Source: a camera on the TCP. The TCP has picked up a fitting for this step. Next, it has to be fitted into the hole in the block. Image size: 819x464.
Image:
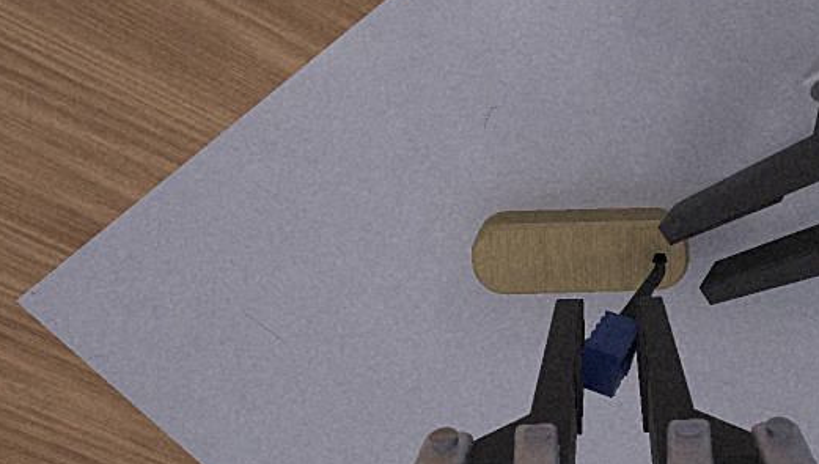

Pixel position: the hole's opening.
[659, 259]
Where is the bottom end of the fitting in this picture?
[660, 268]
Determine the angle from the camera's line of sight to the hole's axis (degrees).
22°
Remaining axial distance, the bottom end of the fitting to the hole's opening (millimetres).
1.2 mm
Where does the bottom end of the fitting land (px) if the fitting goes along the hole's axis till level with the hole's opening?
[660, 266]
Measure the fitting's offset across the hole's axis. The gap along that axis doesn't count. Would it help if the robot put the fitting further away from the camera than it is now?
No
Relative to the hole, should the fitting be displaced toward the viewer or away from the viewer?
Toward the viewer
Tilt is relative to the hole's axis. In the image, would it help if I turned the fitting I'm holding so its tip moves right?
No
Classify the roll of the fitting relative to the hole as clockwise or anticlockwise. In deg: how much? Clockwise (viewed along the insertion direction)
Hard to tell from this view: somewhere between 26° clockwise and 4° anticlockwise. A closer look or another angle would help.
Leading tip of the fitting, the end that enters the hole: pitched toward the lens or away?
Away
